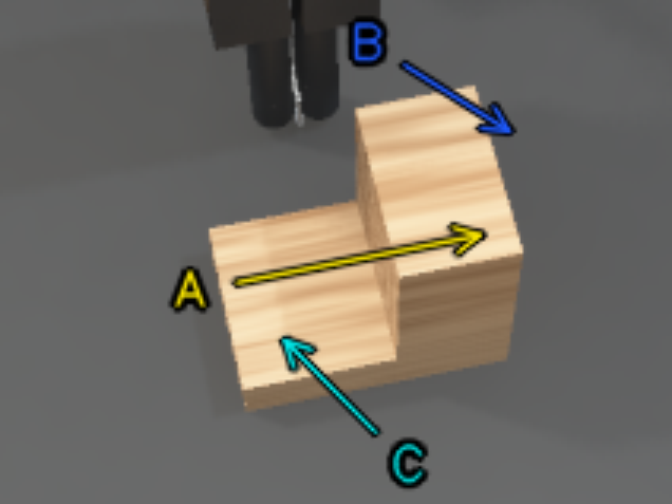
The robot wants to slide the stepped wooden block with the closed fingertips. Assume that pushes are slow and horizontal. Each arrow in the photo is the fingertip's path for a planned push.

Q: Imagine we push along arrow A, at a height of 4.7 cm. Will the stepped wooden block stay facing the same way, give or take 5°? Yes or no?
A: No
